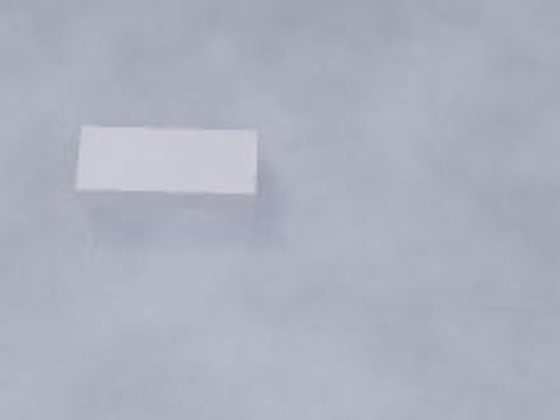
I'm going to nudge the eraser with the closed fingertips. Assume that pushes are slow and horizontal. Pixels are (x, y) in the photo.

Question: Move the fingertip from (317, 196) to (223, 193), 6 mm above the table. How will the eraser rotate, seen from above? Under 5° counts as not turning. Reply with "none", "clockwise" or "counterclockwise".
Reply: clockwise
